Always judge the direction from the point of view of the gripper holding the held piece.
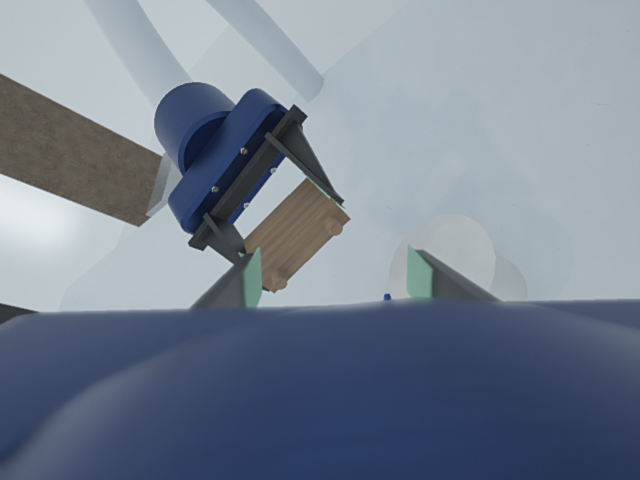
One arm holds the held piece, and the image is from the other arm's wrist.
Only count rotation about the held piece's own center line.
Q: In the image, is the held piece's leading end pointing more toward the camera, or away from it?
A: Toward
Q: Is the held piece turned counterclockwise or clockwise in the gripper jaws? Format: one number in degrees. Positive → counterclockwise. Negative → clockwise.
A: 8
